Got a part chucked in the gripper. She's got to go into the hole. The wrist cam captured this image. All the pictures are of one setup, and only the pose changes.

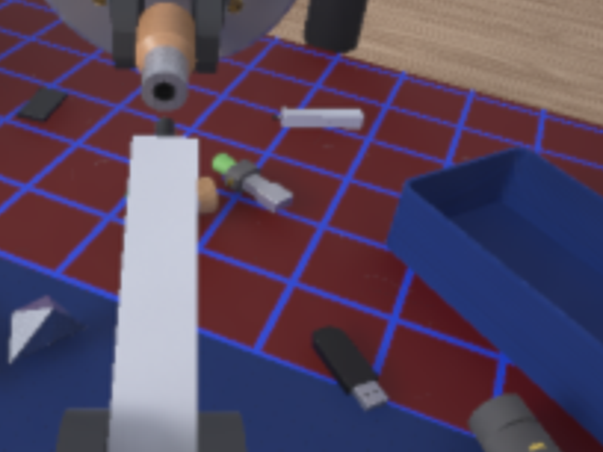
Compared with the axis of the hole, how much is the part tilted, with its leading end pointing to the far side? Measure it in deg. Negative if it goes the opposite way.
-7.0
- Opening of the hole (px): [164, 91]
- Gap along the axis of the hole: 14.1 mm

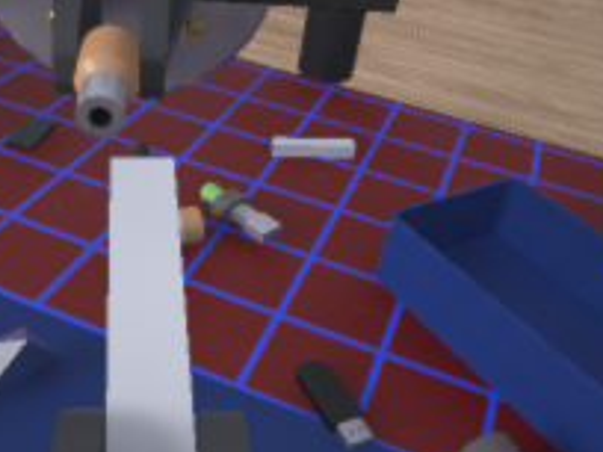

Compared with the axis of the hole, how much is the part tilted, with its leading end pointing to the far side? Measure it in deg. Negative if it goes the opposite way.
-2.2
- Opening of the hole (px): [100, 117]
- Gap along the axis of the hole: 5.3 mm

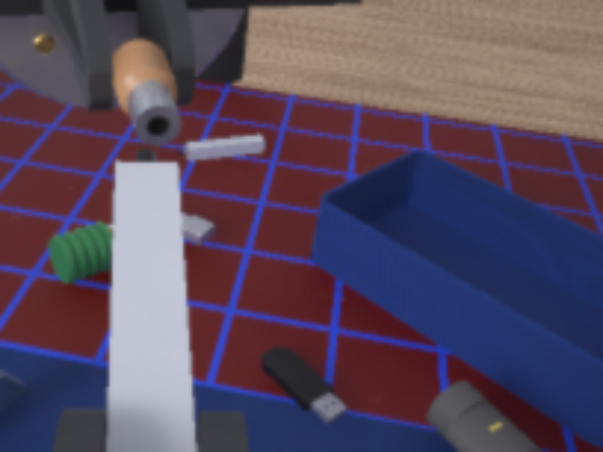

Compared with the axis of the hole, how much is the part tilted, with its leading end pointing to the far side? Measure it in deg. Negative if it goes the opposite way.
-0.9
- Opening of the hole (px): [158, 126]
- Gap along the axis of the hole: 8.5 mm

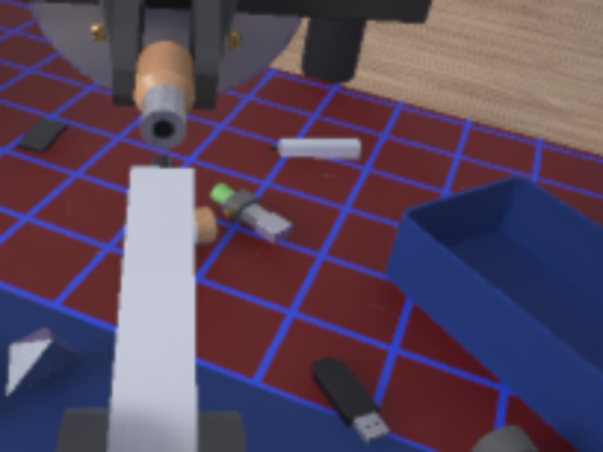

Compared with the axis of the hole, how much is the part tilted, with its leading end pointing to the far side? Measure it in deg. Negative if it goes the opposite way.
0.0
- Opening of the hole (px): [163, 129]
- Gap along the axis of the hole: 9.7 mm

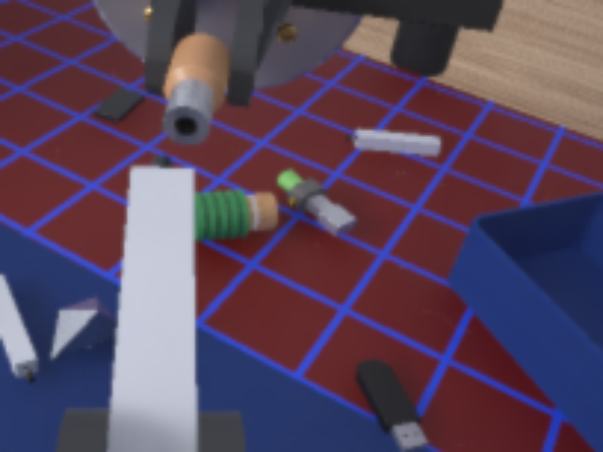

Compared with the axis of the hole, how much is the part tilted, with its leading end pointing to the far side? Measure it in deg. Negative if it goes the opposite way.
3.9
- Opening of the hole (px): [186, 126]
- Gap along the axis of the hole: 8.2 mm

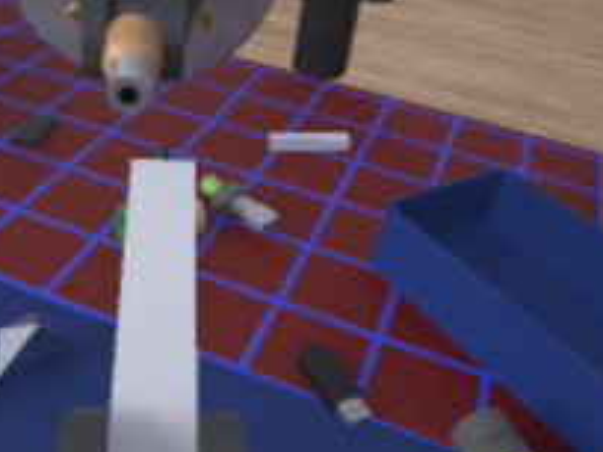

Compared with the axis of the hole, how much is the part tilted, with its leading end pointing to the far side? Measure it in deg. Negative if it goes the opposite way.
-2.4
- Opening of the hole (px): [128, 95]
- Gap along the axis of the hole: 19.1 mm

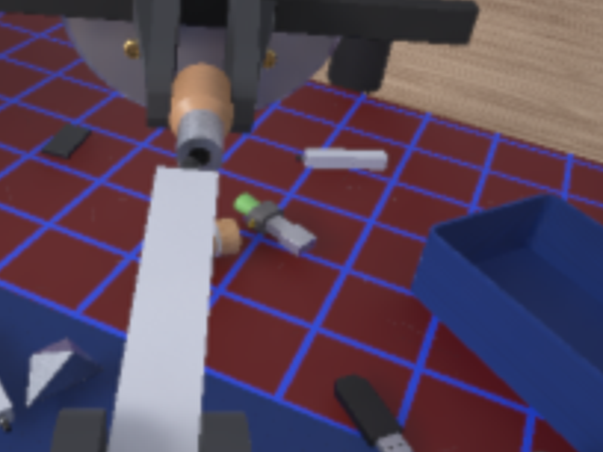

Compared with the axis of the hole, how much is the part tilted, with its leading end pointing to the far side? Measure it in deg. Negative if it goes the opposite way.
0.1
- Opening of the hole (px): [199, 157]
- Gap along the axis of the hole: 3.0 mm

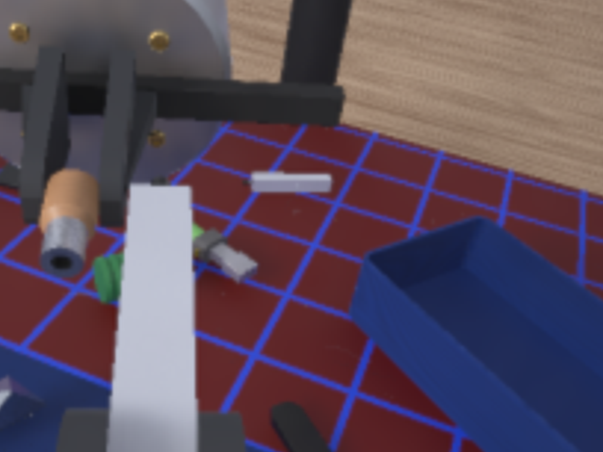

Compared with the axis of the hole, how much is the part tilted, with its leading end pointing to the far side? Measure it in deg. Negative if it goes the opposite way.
5.0
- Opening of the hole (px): [61, 262]
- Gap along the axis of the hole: 0.5 mm
